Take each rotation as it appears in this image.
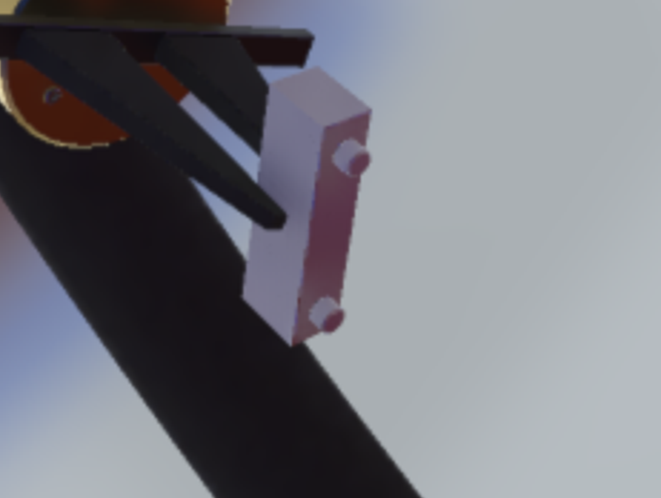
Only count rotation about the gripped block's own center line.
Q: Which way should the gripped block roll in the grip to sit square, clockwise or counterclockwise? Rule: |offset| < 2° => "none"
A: Clockwise
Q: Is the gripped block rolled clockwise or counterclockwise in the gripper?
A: Counterclockwise
